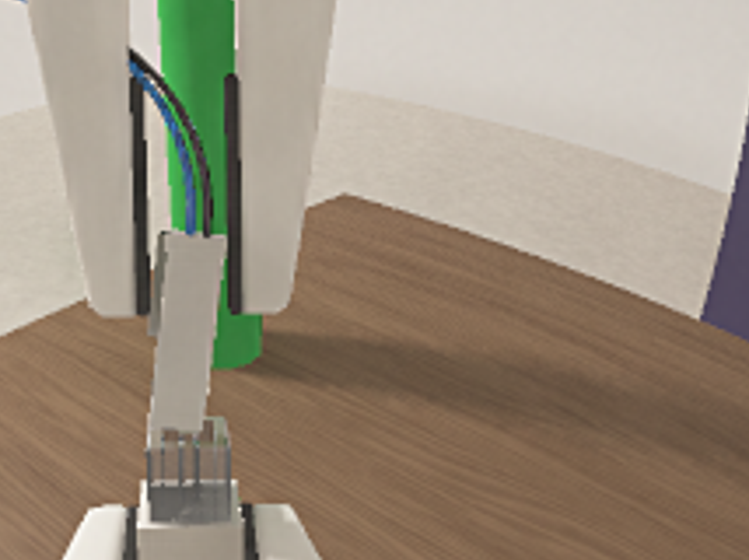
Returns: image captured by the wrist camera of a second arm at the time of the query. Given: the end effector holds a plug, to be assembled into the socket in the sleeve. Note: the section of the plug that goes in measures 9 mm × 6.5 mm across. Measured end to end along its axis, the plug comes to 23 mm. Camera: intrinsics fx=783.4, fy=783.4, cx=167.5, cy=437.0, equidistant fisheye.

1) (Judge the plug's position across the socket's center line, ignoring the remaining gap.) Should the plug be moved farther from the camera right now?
Yes

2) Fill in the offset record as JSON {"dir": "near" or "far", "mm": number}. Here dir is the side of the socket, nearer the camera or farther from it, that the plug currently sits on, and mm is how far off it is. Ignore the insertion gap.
{"dir": "near", "mm": 5}

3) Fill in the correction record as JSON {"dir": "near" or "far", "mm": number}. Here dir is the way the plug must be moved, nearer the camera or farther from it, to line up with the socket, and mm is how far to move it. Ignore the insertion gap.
{"dir": "far", "mm": 5}

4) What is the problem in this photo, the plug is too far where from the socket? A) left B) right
A

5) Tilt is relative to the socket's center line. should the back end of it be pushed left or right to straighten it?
left
